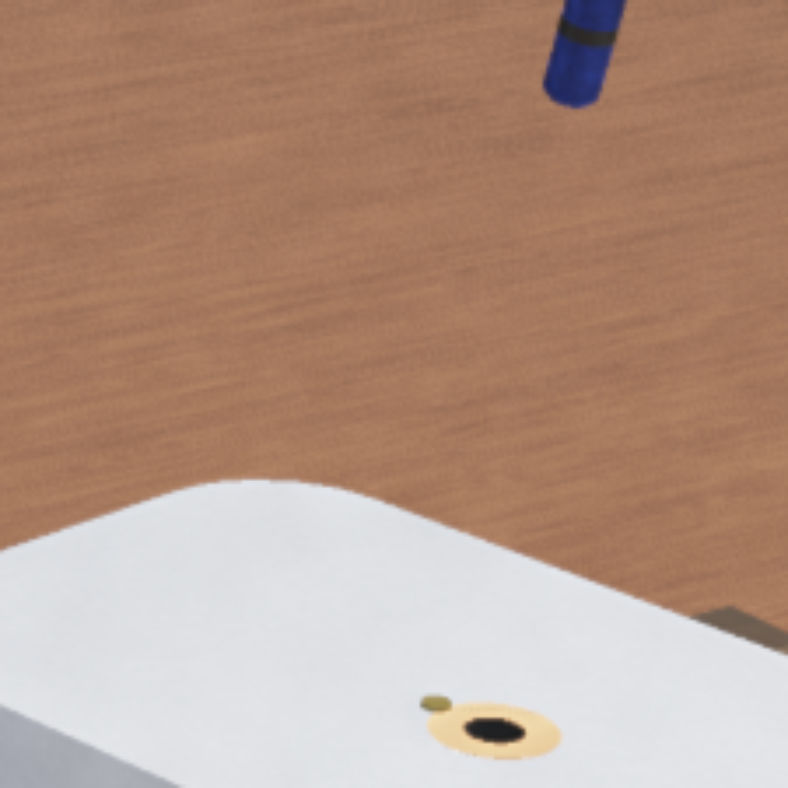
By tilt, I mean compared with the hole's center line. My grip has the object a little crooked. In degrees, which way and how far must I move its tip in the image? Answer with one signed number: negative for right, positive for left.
-8.3°
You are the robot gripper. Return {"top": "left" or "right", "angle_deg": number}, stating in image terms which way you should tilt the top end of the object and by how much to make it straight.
{"top": "left", "angle_deg": 8.3}
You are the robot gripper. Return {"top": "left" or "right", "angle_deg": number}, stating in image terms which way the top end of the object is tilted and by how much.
{"top": "right", "angle_deg": 8.3}
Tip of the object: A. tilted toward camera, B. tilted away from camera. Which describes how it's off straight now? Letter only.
B
